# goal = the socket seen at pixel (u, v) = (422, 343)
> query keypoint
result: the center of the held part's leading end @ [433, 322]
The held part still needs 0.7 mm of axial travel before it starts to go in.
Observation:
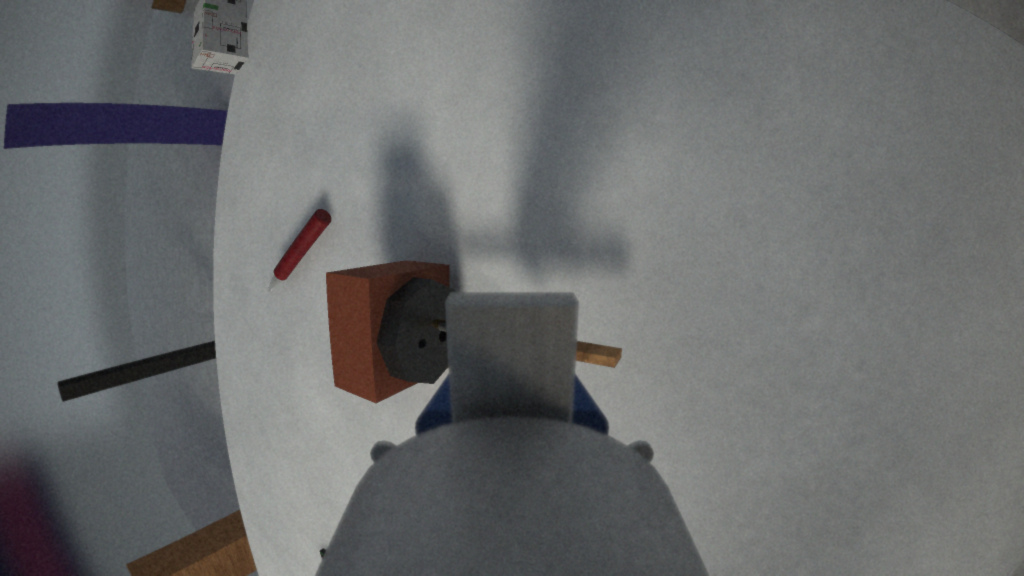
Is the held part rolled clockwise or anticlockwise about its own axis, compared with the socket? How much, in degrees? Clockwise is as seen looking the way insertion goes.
Unclear from this view: somewhere between 18.0° clockwise and 15.0° anticlockwise. A closer look or another angle would help.
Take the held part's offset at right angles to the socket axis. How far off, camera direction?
3.3 mm too far from the camera.
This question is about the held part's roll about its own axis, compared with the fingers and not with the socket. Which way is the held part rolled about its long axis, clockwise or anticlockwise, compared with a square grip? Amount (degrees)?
Hard to tell from this view: probably between 22.0° clockwise and 11.0° anticlockwise. I'd look again from closer, or from another side.
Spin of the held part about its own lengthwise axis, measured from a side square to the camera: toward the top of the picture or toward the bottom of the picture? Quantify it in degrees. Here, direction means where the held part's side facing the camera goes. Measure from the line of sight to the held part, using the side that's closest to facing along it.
Hard to tell from this view: probably between 20.0° down and 53.0° down. A closer look or another angle would help.
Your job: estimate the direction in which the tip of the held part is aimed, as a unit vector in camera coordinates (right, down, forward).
[-0.87, -0.11, 0.47]
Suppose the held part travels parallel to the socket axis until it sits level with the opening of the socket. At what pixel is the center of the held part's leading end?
[431, 322]
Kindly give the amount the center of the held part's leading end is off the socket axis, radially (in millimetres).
10.5 mm
